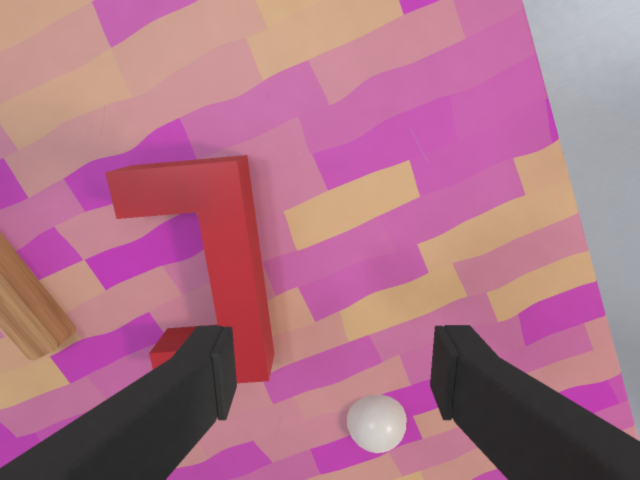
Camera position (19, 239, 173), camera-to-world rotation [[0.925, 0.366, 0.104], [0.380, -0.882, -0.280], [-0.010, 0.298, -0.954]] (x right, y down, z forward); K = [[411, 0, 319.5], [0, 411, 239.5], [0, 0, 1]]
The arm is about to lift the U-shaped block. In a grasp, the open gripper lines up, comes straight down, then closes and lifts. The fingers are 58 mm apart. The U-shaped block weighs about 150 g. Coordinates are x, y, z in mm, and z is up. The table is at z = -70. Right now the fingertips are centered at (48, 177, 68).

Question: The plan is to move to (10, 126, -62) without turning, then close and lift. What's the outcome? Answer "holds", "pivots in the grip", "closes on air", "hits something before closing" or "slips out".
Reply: holds
